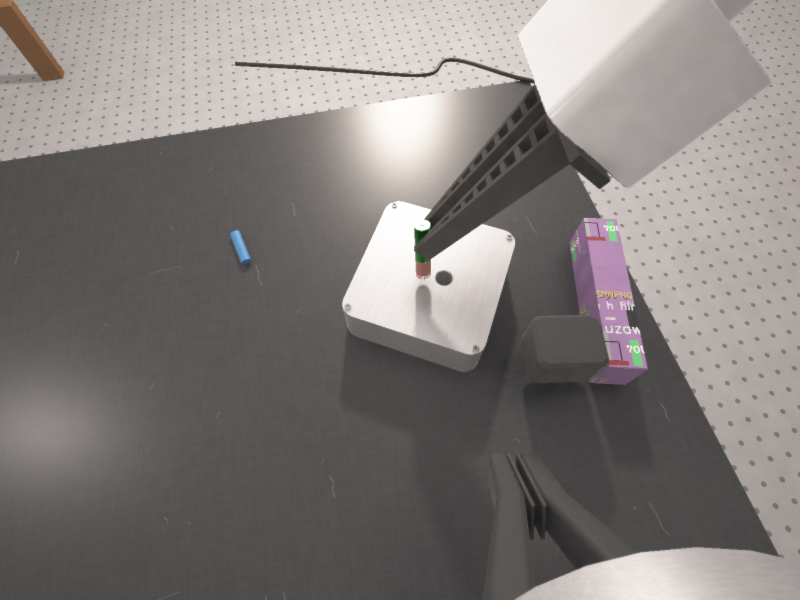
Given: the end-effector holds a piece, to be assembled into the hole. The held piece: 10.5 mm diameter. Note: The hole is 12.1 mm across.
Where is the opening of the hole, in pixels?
(444, 277)

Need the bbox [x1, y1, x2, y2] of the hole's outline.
[435, 270, 452, 285]

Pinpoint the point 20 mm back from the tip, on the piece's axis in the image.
(422, 253)

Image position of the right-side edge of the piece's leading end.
(430, 274)

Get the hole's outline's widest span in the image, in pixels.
17

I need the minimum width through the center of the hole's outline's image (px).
14

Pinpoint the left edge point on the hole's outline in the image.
(435, 276)

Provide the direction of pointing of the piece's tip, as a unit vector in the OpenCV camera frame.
[0.07, 0.66, 0.75]

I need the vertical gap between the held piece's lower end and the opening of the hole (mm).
6.9

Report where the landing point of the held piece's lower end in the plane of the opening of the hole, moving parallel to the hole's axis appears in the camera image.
(422, 279)

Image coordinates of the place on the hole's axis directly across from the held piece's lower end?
(444, 272)

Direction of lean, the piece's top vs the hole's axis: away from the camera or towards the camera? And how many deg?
13 deg away

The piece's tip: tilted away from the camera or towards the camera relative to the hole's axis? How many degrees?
13 deg towards

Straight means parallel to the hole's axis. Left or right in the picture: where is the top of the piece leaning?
Left

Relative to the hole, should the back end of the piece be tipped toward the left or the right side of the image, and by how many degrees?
Toward the right side, 5 degrees

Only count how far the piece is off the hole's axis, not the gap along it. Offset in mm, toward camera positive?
3.3 mm

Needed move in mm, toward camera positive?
-3.3 mm
